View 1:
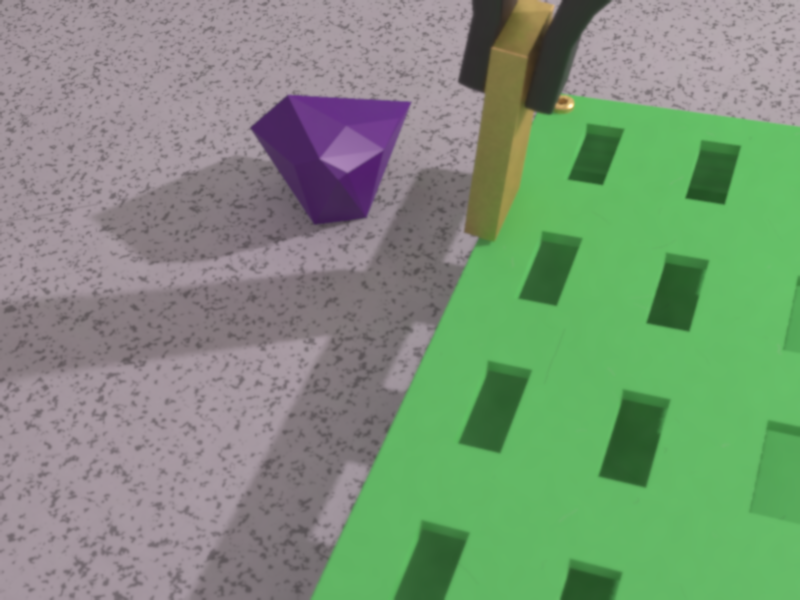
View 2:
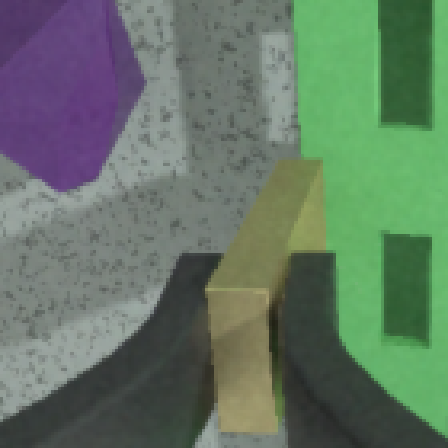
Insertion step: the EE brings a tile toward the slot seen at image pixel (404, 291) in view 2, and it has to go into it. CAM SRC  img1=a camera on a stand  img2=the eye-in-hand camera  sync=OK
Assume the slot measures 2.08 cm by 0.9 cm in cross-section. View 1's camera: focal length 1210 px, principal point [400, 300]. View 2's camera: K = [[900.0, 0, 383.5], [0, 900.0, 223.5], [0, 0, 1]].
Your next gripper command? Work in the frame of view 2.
Swing the tile's tail end 9.6 deg left, pivoting on its tip. Move the tile 16.7 mm right and 12.8 mm down in the image. Then push it straight in.
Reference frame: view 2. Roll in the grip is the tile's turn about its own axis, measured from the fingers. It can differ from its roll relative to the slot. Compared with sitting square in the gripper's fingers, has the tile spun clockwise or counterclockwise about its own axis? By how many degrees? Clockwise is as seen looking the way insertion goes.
0.0 deg
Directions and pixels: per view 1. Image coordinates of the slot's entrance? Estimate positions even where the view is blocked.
[549, 267]
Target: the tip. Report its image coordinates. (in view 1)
[491, 210]
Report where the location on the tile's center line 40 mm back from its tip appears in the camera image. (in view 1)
[517, 60]
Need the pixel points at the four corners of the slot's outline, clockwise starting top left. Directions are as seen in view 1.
[541, 230], [583, 237], [556, 306], [513, 297]
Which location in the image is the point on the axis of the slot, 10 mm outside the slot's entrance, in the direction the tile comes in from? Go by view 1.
[548, 231]
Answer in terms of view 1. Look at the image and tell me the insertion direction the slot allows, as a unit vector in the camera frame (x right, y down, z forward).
[0.10, 0.70, 0.71]
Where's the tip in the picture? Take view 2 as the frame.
[304, 212]
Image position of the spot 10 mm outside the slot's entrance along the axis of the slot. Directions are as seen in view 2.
[391, 320]
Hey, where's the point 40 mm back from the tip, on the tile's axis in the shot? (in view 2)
[256, 330]
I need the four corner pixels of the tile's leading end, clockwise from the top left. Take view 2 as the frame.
[280, 157], [323, 158], [327, 265], [286, 265]
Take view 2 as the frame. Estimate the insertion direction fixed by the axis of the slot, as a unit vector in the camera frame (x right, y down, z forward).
[0.23, -0.38, 0.89]
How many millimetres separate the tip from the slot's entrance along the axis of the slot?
0.9 mm
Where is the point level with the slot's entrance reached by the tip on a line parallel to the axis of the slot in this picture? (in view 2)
[305, 210]
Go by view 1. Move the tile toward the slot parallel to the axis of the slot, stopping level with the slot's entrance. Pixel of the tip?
[492, 213]
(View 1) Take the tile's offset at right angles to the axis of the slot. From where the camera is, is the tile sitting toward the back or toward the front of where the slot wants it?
back
